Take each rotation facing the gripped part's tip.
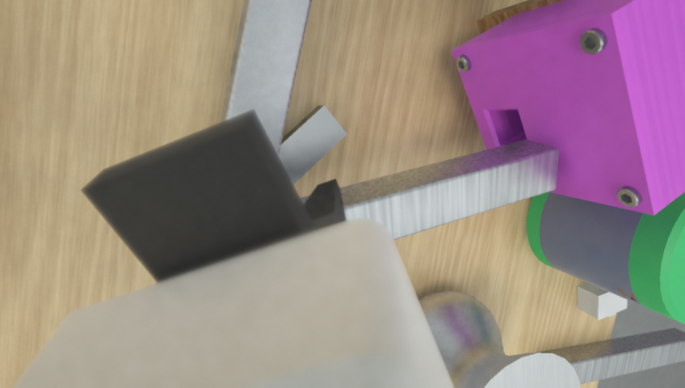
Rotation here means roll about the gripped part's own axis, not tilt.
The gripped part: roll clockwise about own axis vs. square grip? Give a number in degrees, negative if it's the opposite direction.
1.0
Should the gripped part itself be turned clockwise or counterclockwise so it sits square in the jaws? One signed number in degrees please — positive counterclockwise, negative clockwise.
1.0
